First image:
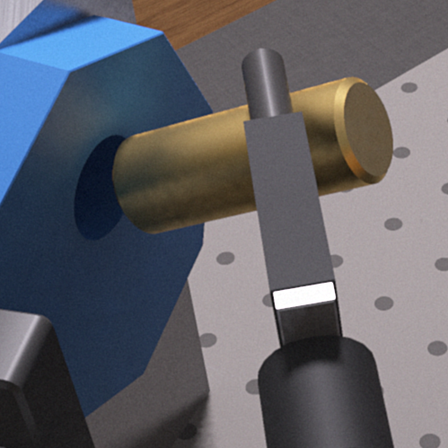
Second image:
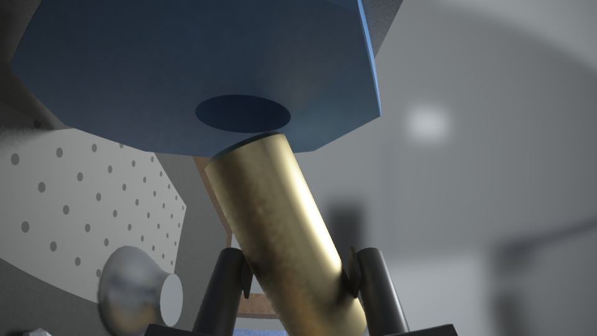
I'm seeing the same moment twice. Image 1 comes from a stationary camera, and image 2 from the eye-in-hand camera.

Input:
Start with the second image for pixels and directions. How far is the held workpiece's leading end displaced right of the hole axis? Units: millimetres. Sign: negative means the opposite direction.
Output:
+0.7
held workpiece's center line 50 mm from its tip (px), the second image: [299, 270]
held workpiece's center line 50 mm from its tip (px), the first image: [272, 152]
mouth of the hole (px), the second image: [242, 117]
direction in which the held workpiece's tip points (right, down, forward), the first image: [-0.84, 0.19, 0.51]
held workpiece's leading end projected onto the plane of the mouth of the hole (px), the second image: [244, 122]
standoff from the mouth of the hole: 9.8 mm
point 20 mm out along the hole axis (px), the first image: [159, 204]
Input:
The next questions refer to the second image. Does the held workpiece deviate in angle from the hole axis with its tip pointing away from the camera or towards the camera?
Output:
towards
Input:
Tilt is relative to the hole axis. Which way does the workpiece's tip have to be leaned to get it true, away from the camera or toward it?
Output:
Away
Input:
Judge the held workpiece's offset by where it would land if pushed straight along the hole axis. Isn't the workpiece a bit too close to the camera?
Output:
No
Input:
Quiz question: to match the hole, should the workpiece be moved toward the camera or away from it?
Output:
Toward it
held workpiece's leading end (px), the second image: [242, 147]
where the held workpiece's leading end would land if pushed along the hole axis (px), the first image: [114, 177]
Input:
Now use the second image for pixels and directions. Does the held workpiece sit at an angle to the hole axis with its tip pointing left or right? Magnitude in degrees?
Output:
left, 26°
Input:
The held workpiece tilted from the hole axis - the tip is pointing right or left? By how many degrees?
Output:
left, 26°
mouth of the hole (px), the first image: [105, 187]
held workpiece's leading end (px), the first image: [140, 185]
